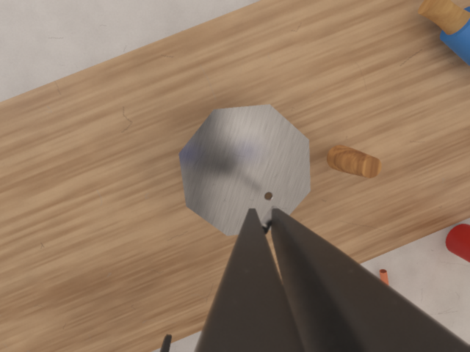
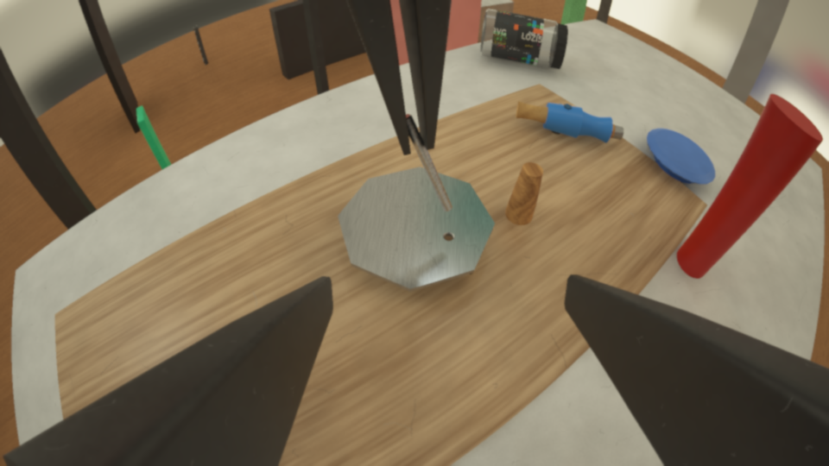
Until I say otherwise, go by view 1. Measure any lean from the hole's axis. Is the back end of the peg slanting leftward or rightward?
It slants leftward.
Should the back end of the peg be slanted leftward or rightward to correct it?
It should be slanted rightward.
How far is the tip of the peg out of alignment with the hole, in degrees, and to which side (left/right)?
19.7 degrees, right
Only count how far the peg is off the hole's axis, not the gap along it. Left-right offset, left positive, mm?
2.4 mm
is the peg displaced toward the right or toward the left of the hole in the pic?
toward the left
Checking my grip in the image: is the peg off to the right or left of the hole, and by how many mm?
Left, 2.4 mm
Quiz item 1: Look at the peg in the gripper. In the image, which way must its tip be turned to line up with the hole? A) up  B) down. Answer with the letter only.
A
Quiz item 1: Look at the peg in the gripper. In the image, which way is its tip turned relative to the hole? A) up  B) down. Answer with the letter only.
B
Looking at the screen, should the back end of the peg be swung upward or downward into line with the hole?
downward
